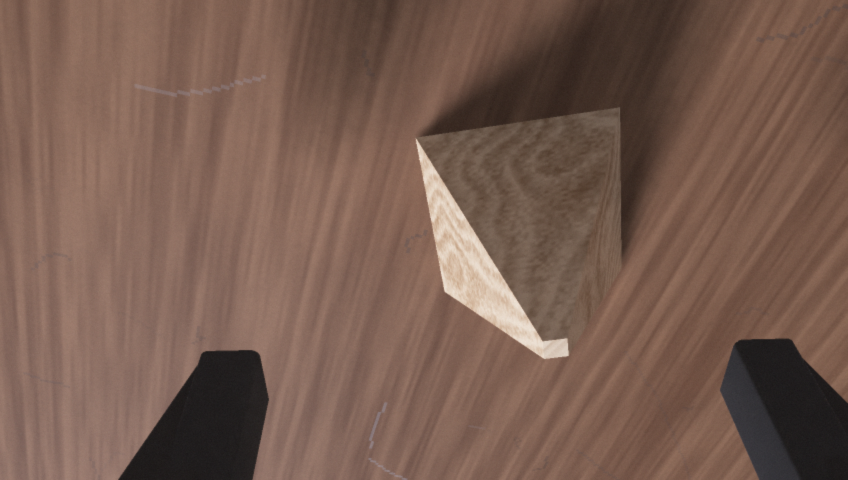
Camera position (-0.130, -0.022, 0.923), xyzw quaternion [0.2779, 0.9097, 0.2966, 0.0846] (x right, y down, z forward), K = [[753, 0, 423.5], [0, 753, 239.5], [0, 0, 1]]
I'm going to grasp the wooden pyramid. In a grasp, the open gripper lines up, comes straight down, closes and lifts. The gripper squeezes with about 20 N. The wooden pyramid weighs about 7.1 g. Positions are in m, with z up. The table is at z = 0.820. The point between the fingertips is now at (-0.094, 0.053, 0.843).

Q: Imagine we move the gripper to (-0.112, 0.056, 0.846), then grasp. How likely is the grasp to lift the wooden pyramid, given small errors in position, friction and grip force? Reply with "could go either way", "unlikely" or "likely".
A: could go either way

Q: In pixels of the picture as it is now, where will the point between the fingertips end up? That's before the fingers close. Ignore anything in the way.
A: (621, 347)

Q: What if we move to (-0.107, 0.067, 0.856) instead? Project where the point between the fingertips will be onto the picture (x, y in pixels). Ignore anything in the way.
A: (632, 460)

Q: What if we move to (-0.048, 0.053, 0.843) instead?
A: (261, 479)

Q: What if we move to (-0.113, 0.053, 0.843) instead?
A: (613, 316)
